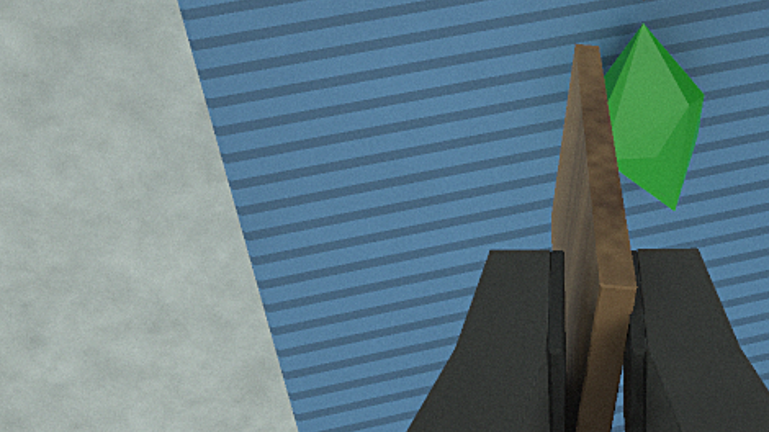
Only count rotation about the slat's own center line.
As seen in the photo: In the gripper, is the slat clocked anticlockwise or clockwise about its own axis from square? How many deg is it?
8° clockwise
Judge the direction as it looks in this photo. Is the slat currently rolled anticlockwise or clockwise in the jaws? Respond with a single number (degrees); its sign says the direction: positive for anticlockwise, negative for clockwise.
-8
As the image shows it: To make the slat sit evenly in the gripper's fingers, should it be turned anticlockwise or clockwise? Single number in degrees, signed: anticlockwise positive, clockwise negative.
+8
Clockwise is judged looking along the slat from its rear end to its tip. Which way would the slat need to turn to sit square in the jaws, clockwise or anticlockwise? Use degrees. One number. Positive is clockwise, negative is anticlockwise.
-8
